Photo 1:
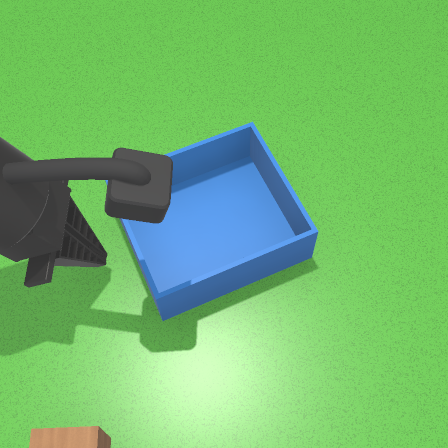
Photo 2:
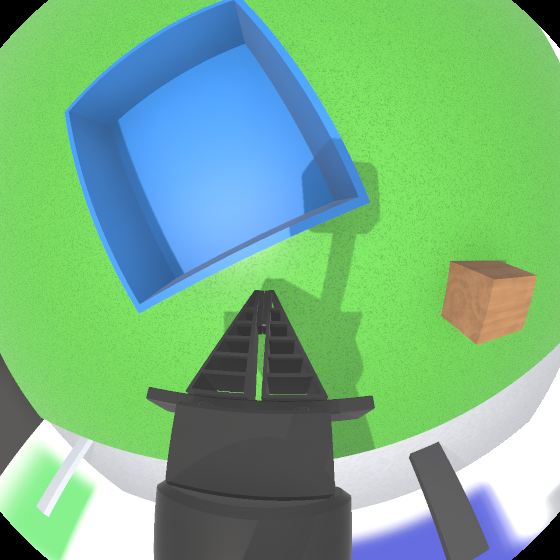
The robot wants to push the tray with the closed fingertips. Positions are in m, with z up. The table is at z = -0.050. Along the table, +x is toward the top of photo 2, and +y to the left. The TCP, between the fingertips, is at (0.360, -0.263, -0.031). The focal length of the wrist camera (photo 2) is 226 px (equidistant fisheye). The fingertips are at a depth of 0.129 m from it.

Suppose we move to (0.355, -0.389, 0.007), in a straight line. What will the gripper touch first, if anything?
Nothing

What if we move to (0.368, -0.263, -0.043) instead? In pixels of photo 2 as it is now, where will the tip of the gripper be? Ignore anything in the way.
(265, 275)

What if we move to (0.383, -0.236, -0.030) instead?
(215, 255)

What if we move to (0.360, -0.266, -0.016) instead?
(268, 305)
